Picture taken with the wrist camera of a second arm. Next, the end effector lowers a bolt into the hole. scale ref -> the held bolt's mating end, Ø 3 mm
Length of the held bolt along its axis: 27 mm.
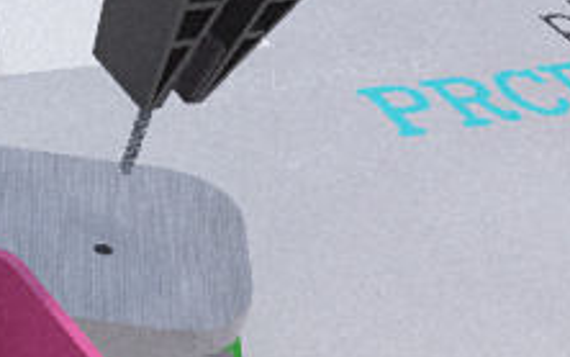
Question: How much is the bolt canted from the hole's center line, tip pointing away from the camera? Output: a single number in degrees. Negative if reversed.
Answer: -7
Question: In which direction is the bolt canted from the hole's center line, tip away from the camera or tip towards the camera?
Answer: Towards
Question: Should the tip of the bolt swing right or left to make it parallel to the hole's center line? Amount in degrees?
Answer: 6° right
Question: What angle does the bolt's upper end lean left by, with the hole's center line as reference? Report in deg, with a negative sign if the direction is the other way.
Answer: -6
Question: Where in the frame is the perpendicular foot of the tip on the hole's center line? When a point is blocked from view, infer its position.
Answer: (120, 169)
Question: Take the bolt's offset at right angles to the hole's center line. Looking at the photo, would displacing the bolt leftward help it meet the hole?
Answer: Yes
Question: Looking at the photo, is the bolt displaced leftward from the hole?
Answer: No
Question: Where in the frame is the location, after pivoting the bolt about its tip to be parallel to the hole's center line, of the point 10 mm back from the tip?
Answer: (133, 129)
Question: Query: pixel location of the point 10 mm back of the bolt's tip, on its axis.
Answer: (139, 128)
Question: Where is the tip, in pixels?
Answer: (124, 171)
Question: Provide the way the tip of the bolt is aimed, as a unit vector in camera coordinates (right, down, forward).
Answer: [-0.25, 0.81, 0.54]
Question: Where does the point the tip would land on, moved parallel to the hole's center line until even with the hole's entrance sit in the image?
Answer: (107, 251)
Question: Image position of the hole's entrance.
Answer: (103, 248)
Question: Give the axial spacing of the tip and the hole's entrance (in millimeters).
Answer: 20
